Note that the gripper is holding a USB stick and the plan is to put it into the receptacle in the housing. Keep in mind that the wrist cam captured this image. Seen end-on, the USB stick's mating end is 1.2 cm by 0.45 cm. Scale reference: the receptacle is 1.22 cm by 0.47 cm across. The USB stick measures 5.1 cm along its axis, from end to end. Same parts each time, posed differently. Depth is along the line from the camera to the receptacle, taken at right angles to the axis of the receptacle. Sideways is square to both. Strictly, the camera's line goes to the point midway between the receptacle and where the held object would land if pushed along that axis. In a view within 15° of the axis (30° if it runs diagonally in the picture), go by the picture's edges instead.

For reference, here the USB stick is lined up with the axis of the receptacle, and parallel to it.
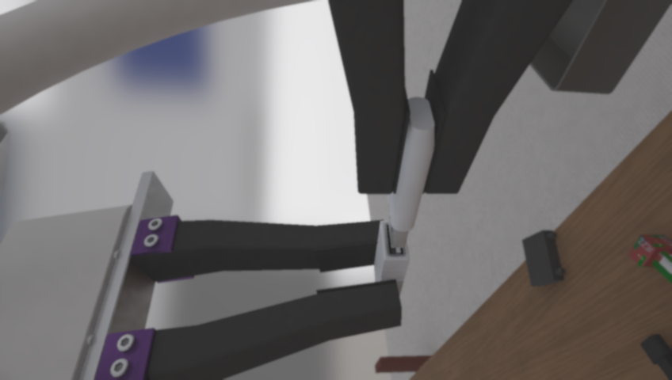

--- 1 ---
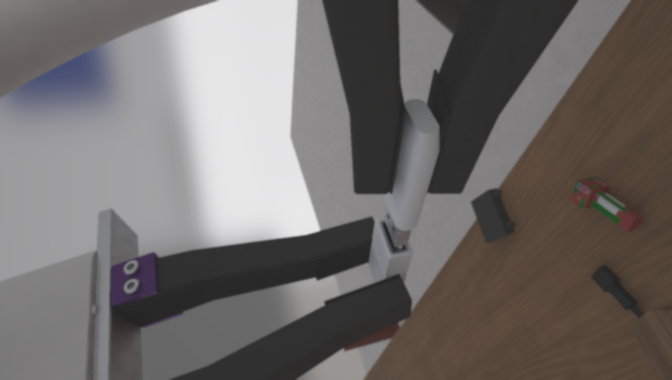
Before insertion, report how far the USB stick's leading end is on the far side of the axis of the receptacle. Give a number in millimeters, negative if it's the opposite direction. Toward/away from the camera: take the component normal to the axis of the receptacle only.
0
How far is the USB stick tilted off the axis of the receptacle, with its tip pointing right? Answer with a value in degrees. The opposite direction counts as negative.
0.1
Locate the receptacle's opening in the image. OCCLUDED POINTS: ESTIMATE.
[393, 235]

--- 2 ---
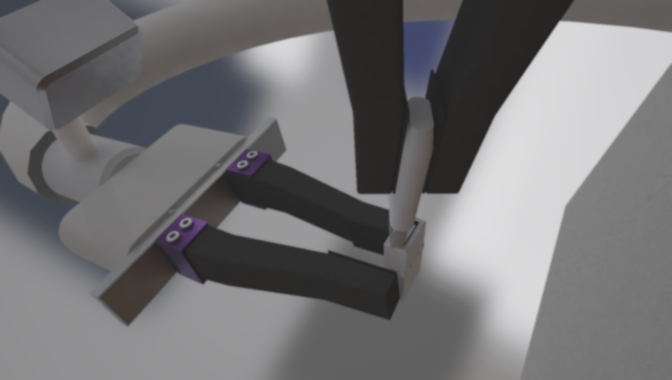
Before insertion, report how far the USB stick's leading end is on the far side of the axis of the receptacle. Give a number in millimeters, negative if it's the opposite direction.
-3
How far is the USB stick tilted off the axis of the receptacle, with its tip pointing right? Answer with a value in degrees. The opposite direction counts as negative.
-5.1
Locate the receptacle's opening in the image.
[405, 231]

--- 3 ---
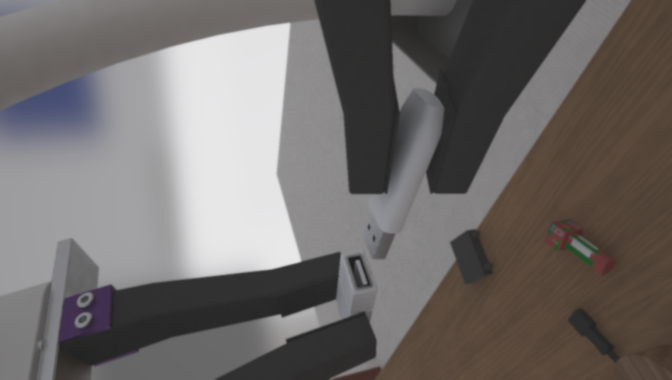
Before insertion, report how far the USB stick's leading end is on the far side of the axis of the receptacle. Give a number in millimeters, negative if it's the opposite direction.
2
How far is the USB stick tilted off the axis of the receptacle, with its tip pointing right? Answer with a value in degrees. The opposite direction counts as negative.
-7.5
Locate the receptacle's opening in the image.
[359, 271]

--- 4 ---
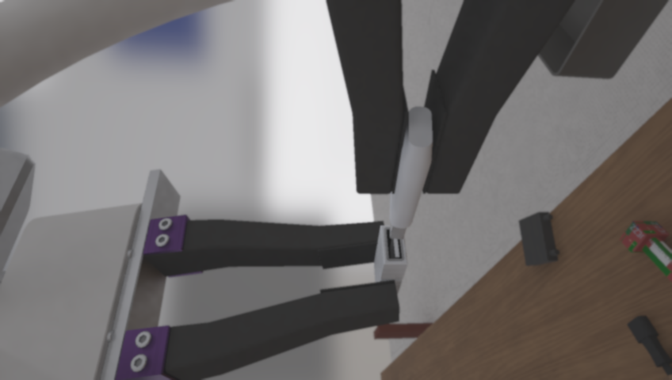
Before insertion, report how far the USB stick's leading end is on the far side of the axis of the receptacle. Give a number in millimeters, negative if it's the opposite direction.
2
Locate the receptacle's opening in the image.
[393, 243]

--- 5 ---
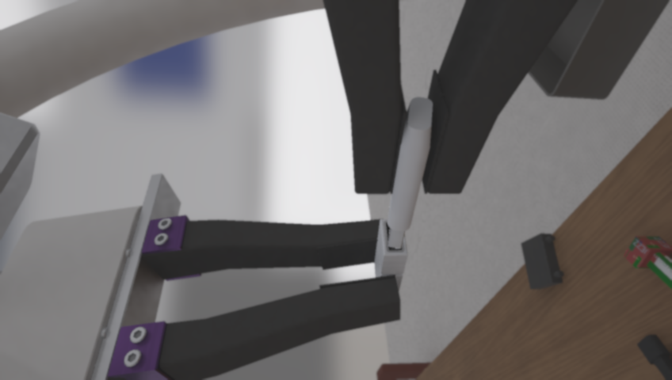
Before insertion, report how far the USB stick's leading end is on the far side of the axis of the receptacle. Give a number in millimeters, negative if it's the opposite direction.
-5
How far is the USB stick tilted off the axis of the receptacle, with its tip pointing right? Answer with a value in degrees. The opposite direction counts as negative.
-0.4
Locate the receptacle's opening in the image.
[393, 236]

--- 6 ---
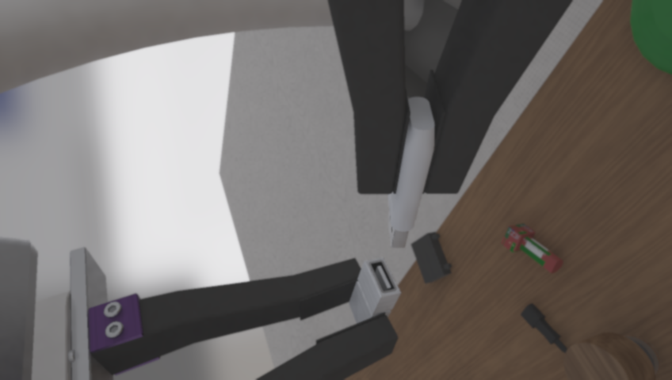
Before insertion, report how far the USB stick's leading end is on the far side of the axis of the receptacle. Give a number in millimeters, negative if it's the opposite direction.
1
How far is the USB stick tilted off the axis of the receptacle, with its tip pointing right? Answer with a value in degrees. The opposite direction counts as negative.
6.6
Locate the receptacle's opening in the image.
[382, 276]

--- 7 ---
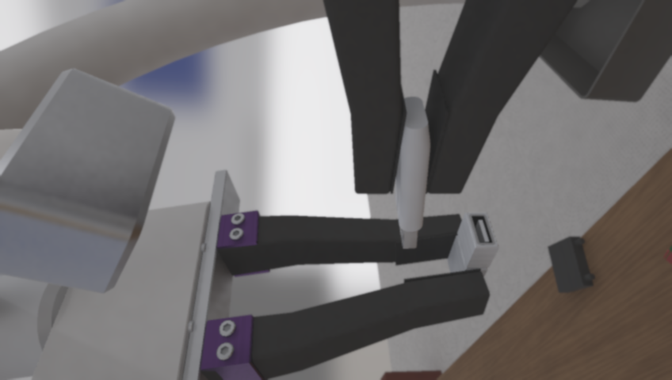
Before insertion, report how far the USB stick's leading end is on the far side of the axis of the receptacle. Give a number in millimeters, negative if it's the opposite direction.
-18
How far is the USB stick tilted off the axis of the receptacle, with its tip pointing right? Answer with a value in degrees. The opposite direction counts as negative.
5.0
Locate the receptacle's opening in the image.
[481, 229]
